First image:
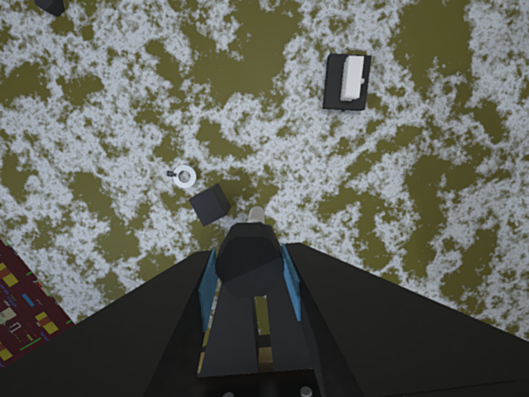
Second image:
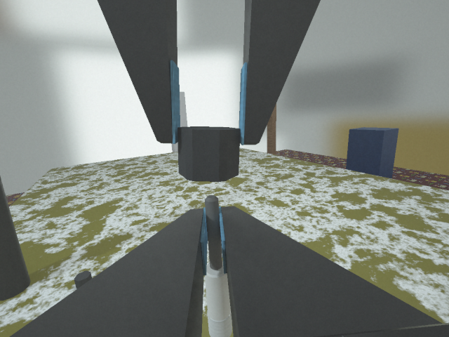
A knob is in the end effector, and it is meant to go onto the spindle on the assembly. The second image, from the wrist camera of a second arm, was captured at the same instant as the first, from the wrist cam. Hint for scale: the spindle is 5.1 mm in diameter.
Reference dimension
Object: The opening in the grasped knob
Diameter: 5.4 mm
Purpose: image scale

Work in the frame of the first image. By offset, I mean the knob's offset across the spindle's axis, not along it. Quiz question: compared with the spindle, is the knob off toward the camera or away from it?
Toward it

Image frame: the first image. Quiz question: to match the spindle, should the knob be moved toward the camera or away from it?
Away from it

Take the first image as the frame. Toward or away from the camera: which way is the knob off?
Toward the camera

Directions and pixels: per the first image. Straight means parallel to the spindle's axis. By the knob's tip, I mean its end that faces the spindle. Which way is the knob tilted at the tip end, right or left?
Left

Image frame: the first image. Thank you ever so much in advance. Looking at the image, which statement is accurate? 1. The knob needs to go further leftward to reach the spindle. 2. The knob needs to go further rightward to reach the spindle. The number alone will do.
2

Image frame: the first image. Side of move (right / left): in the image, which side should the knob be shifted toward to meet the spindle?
Right

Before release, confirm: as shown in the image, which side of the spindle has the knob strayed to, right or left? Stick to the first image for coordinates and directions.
Left
